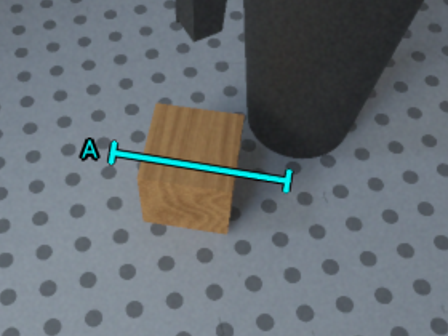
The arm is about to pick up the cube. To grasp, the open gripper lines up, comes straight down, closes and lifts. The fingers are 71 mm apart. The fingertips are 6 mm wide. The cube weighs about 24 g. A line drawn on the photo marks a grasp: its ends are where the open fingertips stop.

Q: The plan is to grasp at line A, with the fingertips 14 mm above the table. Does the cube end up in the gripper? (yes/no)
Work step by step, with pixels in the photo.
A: Open fingertips: (112, 152) and (287, 180)
Way in: clear.
The fingers overlap it by 20 mm from their tips.
Width at the pads: 33 mm
Once gripped, the pads press on it head-on.
Weight: about 24 g
Center of mass: (192, 169), 4 mm horizontally from the middle of where it's gripped
The pads can hold that.
Answer: yes
